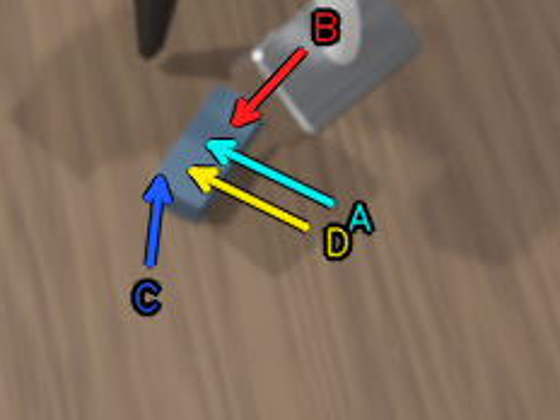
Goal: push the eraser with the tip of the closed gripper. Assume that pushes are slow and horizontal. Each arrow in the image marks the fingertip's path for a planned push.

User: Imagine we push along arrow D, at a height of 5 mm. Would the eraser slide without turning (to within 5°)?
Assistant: No.
